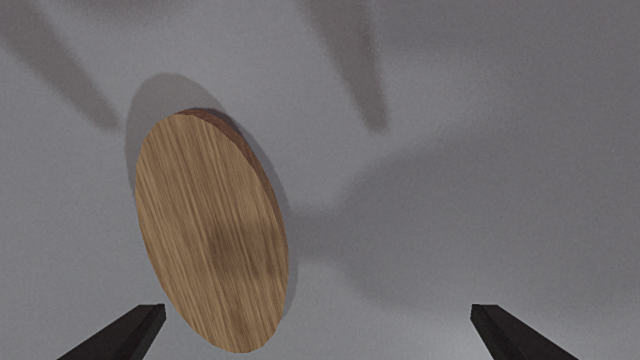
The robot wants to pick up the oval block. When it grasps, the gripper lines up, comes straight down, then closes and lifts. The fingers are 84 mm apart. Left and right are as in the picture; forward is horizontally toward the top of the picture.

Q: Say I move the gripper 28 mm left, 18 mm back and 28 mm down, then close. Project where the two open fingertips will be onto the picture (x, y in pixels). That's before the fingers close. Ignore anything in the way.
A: (121, 308) and (357, 308)

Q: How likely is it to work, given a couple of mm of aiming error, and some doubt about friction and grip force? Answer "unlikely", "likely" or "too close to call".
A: unlikely
